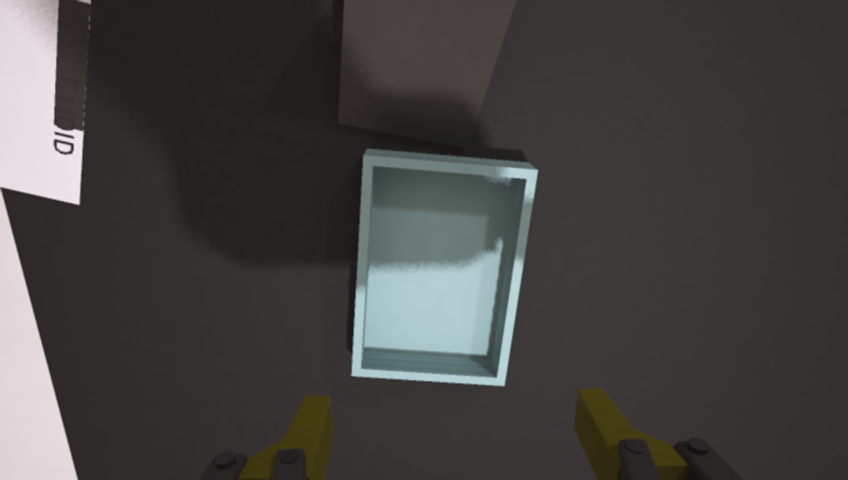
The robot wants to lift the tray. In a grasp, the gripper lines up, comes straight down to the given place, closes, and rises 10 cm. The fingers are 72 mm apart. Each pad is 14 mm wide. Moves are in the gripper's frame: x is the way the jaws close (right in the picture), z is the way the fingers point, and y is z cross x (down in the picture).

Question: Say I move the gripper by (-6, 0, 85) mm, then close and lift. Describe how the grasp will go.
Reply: A finger hits the tray on the way in.
